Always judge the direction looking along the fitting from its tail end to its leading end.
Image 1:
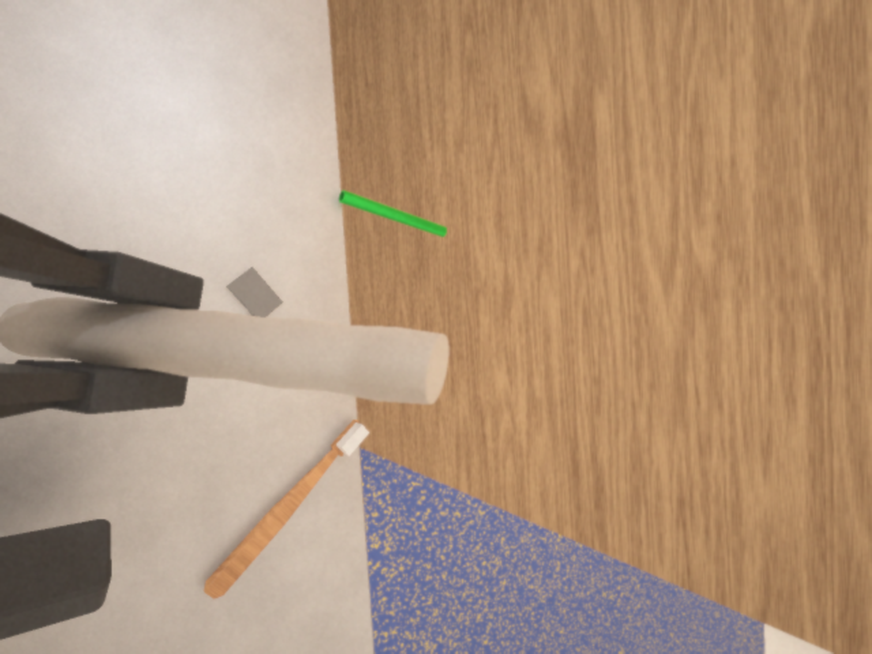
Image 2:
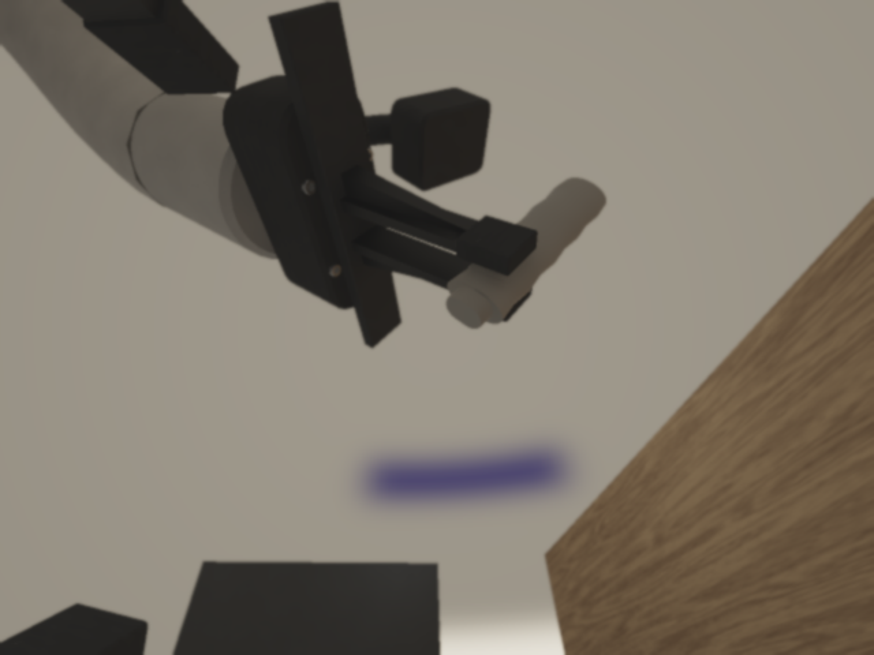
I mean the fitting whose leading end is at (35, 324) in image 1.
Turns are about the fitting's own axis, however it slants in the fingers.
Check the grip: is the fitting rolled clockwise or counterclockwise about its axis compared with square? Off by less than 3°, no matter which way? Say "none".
Counterclockwise
